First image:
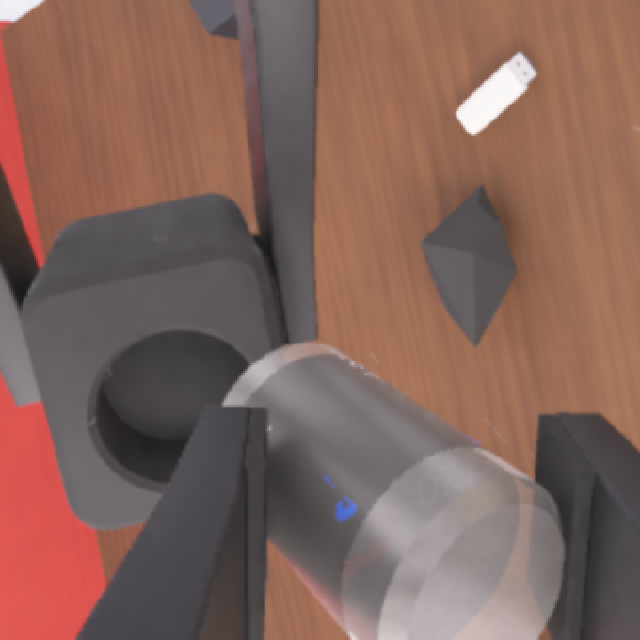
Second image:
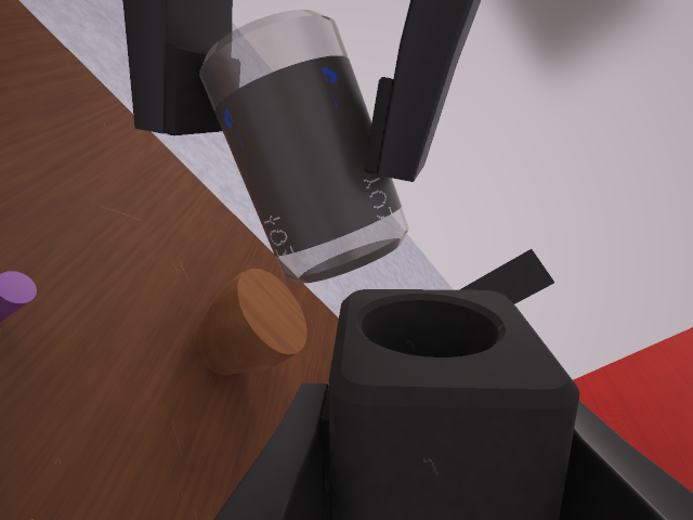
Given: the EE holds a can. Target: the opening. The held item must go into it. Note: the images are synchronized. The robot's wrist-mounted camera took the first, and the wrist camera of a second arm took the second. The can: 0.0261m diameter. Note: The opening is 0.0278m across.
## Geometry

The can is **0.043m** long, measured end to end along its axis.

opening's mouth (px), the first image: (179, 411)
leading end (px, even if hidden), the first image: (285, 420)
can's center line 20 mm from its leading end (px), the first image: (363, 489)
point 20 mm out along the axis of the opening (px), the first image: (183, 477)
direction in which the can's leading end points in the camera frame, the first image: [-0.48, -0.20, 0.86]
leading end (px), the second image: (349, 259)
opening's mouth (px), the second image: (428, 320)
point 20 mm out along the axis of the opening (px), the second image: (433, 225)
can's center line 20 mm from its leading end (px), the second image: (311, 162)
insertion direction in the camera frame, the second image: [0.01, 0.95, 0.30]
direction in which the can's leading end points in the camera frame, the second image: [0.36, 0.92, 0.17]
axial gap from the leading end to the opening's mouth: 13.5 mm
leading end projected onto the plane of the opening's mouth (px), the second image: (350, 322)
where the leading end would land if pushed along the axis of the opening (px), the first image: (272, 381)
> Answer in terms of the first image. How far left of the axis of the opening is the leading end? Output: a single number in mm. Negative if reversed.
-16.1
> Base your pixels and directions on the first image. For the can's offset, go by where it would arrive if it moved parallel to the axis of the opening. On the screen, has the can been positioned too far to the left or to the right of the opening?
It has been positioned too far to the right.
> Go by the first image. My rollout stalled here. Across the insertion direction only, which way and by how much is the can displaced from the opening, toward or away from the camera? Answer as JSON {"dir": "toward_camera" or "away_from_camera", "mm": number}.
{"dir": "toward_camera", "mm": 2.0}
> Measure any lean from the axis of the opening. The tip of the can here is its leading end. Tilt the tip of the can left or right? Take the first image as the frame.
Right
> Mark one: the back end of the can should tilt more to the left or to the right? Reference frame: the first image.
left
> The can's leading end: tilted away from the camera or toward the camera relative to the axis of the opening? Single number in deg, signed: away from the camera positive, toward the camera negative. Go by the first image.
-5
